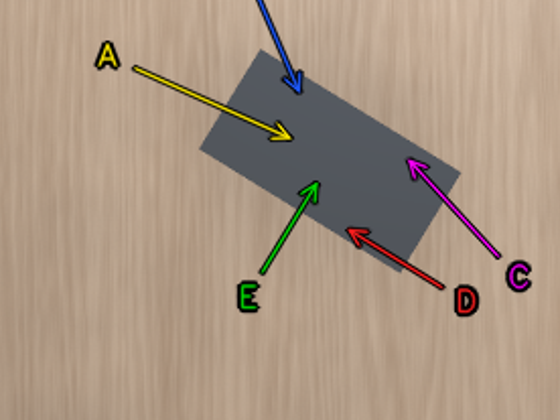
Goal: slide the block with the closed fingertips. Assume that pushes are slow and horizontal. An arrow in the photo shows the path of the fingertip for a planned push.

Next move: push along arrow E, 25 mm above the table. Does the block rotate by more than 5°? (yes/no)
no
